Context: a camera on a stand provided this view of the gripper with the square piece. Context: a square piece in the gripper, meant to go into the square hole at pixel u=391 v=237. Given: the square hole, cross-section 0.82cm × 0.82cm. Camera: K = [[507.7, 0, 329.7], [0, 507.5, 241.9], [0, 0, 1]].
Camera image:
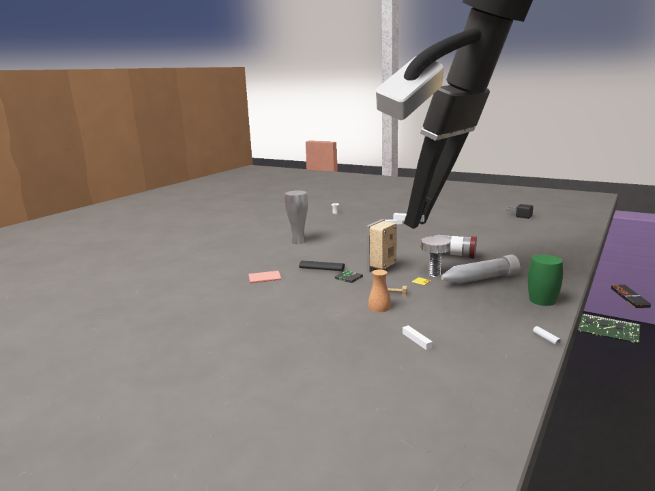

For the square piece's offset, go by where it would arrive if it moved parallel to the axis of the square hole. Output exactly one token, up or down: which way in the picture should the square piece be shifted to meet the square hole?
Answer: down
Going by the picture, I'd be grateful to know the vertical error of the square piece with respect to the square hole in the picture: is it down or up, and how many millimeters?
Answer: Up, 28 mm
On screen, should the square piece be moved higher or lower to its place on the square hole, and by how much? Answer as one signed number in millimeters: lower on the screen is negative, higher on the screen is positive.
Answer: -28 mm
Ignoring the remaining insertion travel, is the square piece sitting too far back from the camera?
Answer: No.
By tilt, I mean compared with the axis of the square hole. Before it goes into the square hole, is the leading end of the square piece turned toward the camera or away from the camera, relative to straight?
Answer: toward
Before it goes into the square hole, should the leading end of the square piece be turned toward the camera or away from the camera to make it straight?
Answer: away
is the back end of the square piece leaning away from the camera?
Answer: yes
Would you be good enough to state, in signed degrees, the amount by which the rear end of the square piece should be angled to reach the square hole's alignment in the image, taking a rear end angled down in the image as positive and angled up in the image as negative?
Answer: +5°
